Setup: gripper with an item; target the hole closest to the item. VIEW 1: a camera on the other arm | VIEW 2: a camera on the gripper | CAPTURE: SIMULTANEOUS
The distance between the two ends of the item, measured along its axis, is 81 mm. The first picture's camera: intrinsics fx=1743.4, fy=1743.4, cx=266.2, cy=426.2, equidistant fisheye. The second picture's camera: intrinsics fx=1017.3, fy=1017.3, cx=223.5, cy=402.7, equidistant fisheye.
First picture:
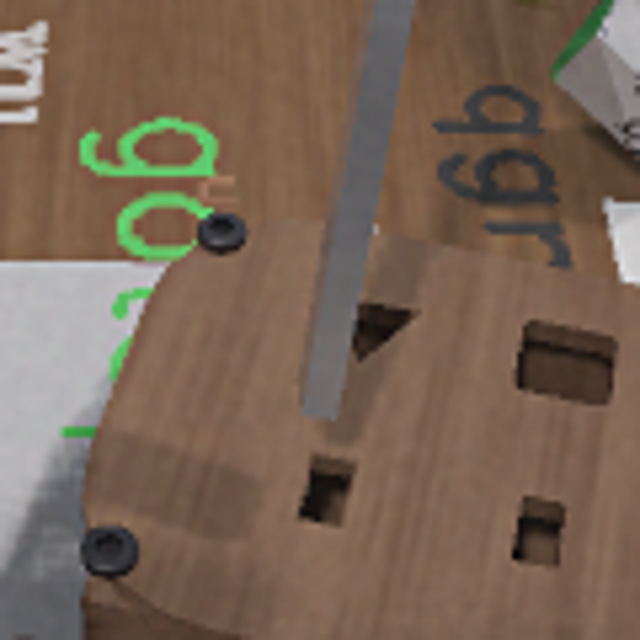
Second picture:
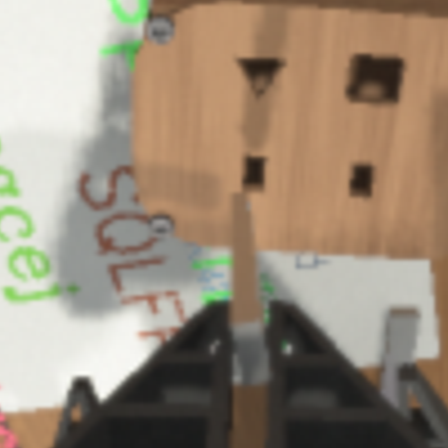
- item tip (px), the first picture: (316, 400)
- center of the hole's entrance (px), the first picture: (327, 487)
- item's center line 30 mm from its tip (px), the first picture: (373, 88)
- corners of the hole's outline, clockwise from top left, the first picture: (314, 451), (356, 460), (339, 524), (296, 515)
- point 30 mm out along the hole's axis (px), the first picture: (351, 271)
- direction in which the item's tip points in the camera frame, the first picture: [-0.15, 0.87, 0.46]
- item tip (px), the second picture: (242, 210)
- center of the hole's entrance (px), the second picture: (254, 174)
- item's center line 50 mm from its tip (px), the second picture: (246, 280)
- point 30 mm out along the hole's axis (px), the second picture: (250, 268)
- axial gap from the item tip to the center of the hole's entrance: 13 mm
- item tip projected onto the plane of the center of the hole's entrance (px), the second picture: (244, 174)
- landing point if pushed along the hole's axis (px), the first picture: (308, 483)
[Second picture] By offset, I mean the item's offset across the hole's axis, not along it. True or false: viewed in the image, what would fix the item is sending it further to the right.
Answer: True
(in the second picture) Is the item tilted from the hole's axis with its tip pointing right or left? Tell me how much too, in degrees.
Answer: left, 1 degree
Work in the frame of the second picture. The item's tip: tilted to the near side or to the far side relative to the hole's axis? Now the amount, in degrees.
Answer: far side, 24 degrees
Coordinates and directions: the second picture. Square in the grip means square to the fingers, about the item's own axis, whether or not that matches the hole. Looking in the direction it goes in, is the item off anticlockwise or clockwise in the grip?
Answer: anticlockwise
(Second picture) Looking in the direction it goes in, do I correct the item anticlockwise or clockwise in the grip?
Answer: clockwise
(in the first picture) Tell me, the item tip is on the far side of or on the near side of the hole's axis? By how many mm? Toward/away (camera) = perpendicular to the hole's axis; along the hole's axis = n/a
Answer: 0 mm
